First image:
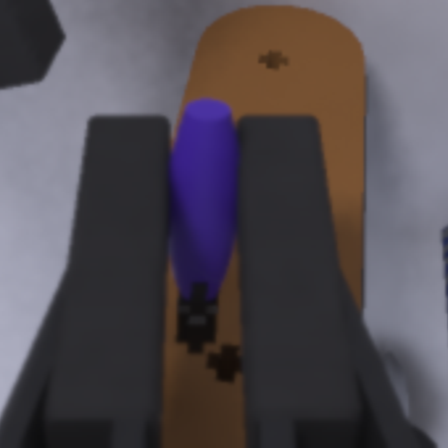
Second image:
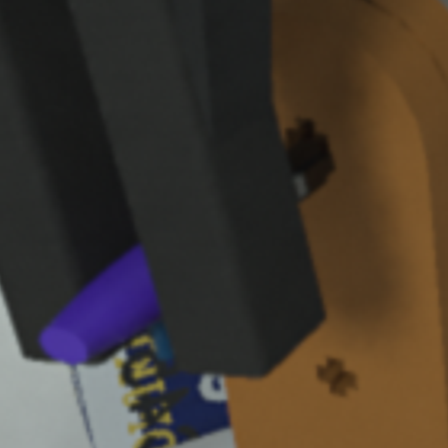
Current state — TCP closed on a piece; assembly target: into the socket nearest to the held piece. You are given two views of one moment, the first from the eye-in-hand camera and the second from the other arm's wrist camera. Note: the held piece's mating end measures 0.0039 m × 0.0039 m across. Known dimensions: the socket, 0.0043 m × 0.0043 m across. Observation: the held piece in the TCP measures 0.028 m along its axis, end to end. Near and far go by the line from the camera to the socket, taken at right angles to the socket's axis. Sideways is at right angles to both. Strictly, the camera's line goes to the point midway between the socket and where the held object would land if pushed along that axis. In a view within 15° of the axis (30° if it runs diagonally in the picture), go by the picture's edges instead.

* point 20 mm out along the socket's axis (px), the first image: x=231, y=210

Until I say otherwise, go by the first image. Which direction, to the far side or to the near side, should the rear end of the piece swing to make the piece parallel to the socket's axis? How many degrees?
1.3 degrees to the far side
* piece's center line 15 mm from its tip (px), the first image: x=201, y=224
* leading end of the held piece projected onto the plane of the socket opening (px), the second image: x=338, y=140
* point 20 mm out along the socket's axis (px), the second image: x=157, y=259
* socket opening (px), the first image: x=227, y=362
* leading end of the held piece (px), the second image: x=315, y=159

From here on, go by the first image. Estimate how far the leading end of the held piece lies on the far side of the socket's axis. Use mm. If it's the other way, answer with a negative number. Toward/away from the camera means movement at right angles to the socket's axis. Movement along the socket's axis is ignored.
-0.1
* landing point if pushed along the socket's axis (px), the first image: x=195, y=362
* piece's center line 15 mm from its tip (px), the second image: x=197, y=247
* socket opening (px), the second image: x=307, y=140

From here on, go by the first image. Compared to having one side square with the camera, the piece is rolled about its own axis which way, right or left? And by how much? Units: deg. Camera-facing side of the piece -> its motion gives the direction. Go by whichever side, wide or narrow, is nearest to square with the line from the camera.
2.3 degrees right
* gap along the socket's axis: 3.7 mm

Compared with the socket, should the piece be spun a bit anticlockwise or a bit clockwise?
clockwise

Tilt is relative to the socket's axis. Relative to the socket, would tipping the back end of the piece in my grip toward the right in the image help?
No

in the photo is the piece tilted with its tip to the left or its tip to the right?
left
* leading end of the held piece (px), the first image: x=195, y=336

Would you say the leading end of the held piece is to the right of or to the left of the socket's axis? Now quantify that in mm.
3.1 mm left

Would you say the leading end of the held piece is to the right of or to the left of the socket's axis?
left

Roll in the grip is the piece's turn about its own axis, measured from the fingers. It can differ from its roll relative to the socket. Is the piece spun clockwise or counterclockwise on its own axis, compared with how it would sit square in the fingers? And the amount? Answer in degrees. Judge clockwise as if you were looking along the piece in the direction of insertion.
0.0 degrees
